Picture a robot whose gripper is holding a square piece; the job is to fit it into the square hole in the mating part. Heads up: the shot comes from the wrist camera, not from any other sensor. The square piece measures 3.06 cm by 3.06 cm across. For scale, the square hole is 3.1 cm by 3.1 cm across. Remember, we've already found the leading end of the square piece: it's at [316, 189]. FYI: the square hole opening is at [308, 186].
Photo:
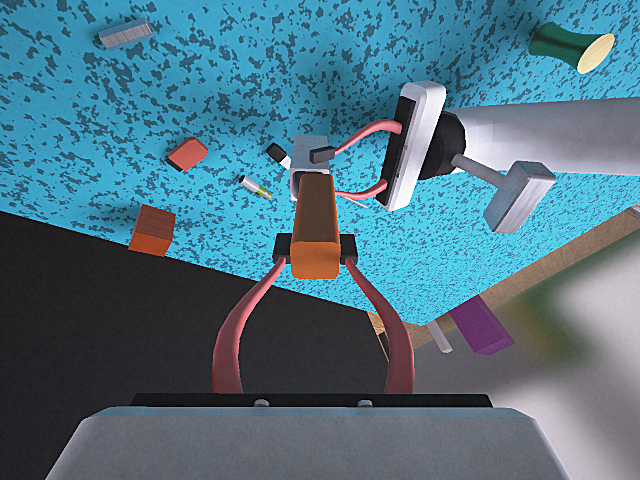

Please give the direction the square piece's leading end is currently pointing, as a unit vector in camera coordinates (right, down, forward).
[0.00, -0.59, 0.81]

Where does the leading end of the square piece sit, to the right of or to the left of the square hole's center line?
right

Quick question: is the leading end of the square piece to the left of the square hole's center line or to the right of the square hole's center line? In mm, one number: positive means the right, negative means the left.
8

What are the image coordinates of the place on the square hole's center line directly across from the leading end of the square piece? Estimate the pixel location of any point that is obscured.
[308, 189]

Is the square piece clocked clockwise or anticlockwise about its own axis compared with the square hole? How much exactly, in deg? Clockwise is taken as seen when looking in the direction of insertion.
anticlockwise, 2 deg

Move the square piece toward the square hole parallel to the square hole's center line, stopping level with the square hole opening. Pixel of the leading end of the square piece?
[316, 185]

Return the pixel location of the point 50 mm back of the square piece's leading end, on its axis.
[316, 217]

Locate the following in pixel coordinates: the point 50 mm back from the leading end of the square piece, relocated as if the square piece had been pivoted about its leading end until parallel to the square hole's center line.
[316, 224]

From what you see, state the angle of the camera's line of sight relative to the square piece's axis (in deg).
26 deg

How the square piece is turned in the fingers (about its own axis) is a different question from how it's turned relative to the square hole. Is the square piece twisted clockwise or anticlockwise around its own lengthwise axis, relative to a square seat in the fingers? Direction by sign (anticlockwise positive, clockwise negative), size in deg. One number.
0

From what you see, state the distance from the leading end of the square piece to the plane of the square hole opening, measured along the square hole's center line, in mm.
6 mm

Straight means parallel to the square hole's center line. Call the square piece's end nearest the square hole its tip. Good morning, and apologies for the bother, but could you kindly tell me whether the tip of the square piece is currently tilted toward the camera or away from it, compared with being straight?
Away

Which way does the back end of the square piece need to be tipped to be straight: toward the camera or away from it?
The back end needs to be tipped away from the camera.

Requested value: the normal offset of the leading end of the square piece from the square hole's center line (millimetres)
8 mm
